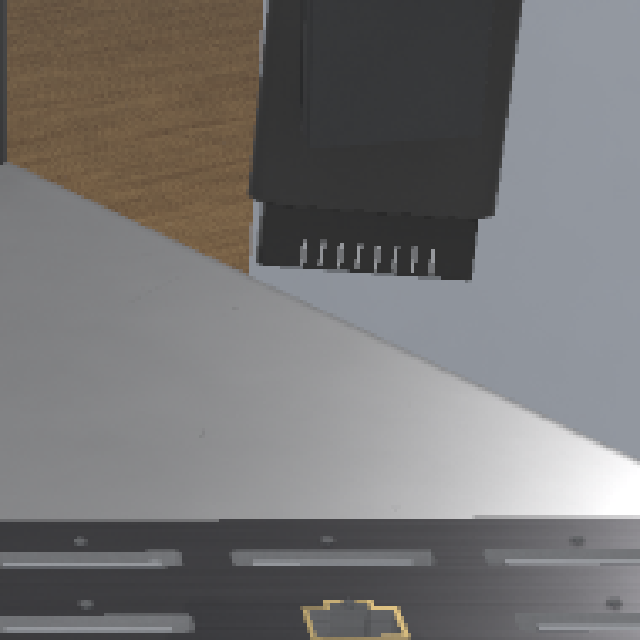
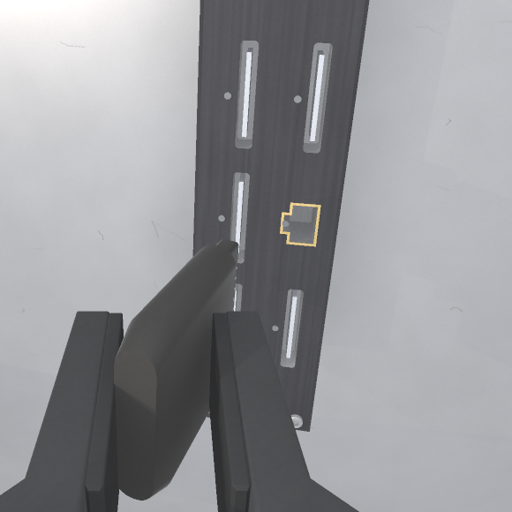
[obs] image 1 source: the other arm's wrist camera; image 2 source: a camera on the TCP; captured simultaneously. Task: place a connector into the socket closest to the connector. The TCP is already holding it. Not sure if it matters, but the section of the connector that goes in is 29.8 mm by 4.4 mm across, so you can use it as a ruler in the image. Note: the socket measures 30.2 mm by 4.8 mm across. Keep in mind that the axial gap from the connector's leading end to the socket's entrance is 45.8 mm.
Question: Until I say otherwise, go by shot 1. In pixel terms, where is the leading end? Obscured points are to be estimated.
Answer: (362, 271)

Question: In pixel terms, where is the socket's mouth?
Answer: (333, 558)

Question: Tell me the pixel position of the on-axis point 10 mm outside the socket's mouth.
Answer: (337, 498)

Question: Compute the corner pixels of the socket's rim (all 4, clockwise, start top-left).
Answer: (230, 551), (431, 549), (437, 565), (233, 566)

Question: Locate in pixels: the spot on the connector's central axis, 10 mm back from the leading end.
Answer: (371, 200)

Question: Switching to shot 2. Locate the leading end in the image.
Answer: (225, 300)

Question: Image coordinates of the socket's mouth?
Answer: (238, 219)

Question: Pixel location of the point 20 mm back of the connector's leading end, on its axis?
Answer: (194, 344)

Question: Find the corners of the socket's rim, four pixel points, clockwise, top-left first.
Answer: (233, 172), (249, 173), (243, 263), (228, 262)

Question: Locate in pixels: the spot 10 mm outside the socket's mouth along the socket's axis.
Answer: (236, 234)

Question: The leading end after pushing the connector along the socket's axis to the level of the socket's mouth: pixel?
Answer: (239, 216)

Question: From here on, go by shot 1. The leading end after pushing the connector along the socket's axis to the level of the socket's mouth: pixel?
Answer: (340, 558)

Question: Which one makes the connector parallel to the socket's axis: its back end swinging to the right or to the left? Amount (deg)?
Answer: 2° left

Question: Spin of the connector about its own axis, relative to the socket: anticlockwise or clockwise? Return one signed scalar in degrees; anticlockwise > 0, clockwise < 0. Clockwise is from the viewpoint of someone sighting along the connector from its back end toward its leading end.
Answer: 0

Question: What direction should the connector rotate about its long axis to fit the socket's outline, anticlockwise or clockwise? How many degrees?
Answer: 0°

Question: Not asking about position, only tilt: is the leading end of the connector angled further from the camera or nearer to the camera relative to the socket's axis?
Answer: Nearer

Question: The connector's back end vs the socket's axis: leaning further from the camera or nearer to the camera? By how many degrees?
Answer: 14° further

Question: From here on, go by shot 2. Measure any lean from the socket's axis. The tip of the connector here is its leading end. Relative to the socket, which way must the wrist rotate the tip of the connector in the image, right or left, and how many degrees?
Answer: Left, 14 degrees

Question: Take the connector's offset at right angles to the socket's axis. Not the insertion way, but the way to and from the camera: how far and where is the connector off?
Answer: 1 mm too close to the camera

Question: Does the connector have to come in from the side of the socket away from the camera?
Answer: No
